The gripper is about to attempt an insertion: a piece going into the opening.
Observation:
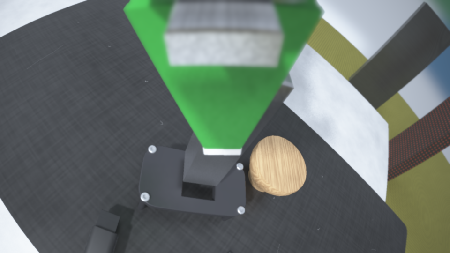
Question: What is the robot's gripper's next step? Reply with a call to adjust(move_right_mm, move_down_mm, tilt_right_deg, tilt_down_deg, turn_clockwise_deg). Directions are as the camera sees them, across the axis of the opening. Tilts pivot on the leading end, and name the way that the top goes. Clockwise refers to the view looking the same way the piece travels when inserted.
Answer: adjust(2.4, 7.5, 4, 3, 0)
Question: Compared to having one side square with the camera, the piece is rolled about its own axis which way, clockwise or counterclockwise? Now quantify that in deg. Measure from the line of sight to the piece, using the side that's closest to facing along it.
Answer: 25° counterclockwise
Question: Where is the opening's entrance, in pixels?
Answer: [199, 182]
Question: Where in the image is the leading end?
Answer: [200, 169]
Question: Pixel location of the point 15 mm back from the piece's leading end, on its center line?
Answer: [205, 160]
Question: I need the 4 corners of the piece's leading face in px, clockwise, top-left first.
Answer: [186, 153], [214, 158], [214, 184], [184, 180]
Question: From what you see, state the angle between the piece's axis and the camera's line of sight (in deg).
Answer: 30
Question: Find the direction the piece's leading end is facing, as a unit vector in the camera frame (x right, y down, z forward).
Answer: [-0.33, 0.58, 0.75]
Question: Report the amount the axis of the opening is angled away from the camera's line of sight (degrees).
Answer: 27
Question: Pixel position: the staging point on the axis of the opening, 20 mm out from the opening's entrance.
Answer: [208, 172]
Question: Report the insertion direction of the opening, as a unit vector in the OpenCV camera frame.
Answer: [-0.39, 0.52, 0.76]
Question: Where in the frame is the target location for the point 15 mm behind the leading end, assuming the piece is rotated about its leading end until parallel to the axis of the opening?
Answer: [206, 161]
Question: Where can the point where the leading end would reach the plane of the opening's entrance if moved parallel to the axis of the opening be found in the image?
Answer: [197, 172]
